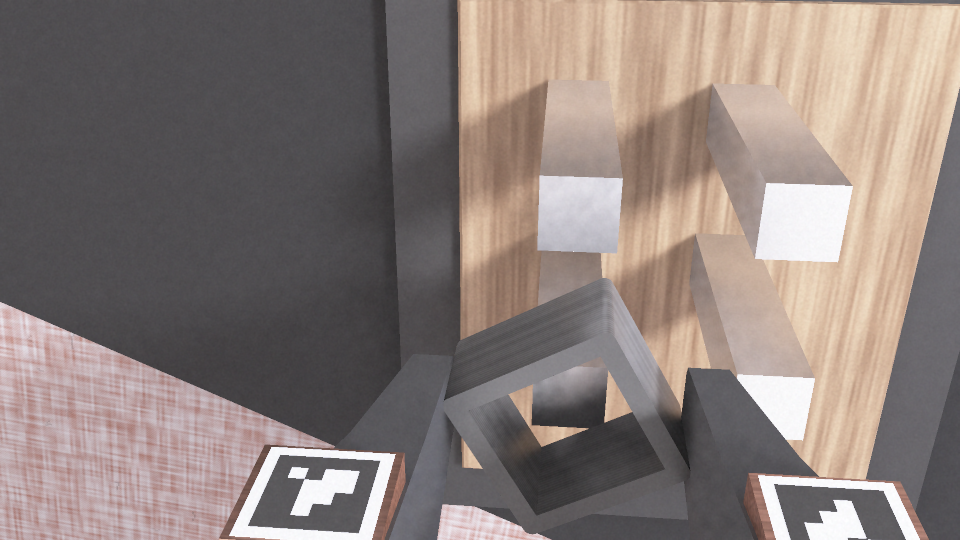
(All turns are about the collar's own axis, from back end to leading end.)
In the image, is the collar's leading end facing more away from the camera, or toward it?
Away
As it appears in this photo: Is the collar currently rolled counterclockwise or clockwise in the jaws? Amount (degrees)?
30° counterclockwise
